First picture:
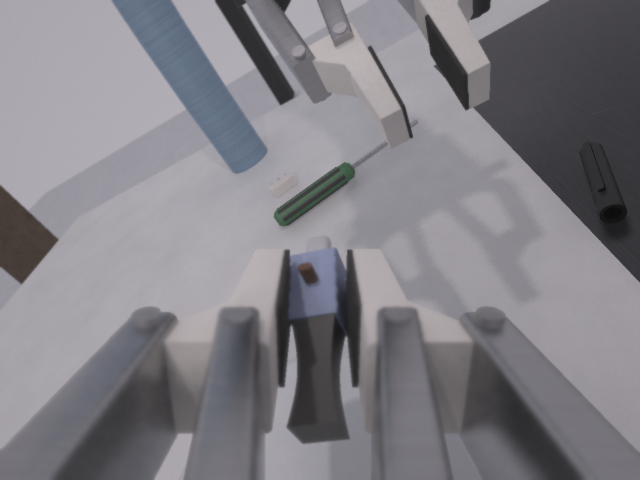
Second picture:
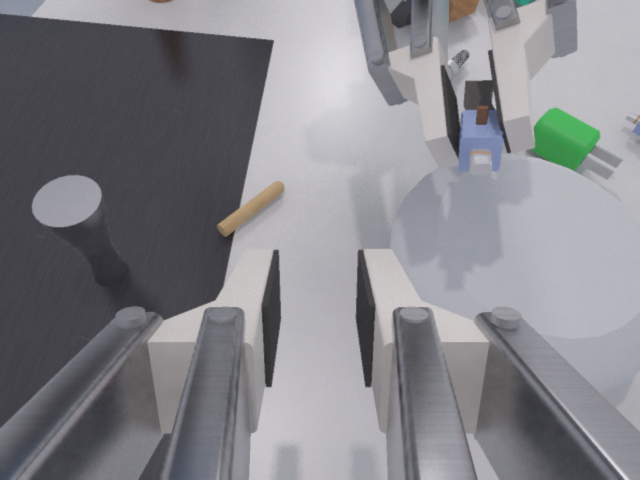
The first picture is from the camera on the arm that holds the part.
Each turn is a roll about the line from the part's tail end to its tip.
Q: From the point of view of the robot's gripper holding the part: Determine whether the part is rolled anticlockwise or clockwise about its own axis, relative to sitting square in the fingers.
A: anticlockwise

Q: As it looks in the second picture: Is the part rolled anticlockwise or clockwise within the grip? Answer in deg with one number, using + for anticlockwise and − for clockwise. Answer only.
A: -17

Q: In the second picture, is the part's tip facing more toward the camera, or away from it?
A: toward
